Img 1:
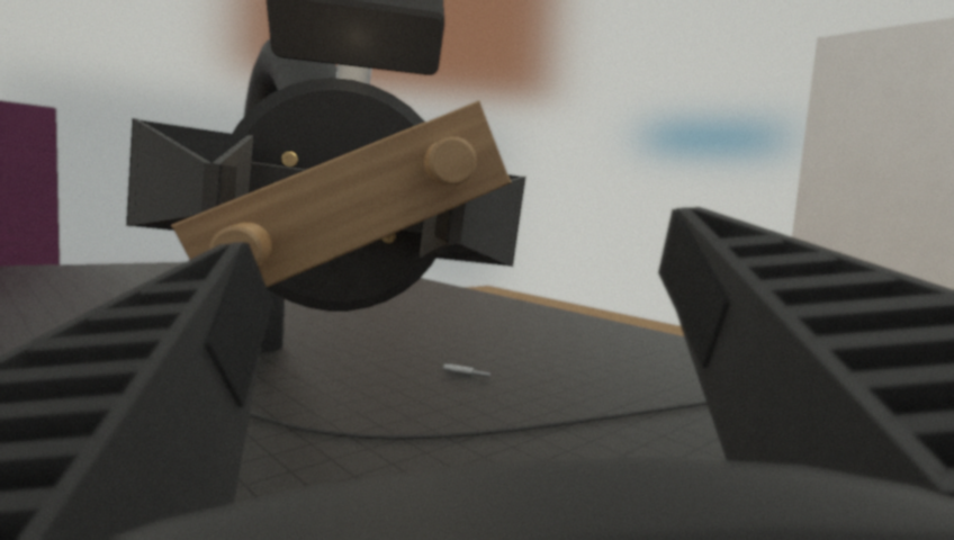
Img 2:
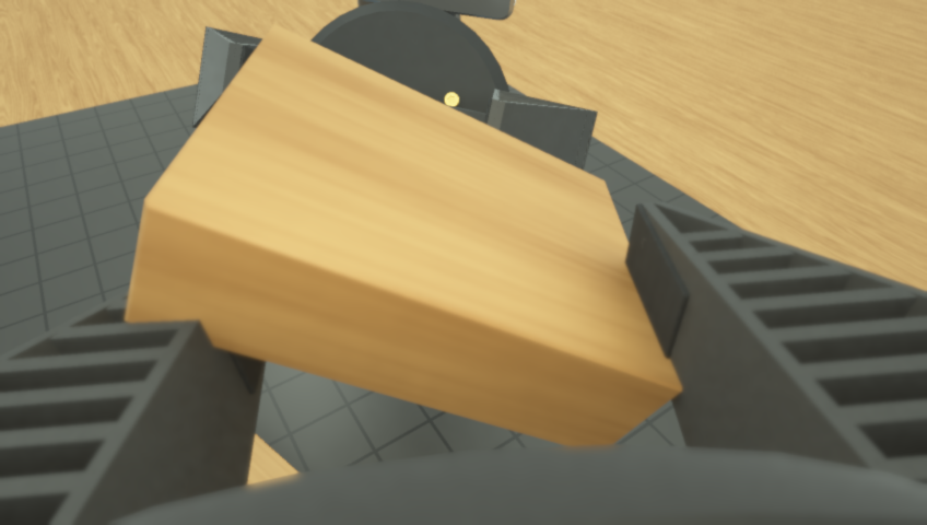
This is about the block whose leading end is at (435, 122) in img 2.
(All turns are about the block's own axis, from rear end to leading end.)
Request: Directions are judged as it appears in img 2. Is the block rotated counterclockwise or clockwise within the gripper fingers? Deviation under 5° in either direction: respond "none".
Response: clockwise
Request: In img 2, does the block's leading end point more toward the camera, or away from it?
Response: away
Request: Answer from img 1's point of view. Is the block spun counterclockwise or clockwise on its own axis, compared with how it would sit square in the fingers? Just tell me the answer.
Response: counterclockwise
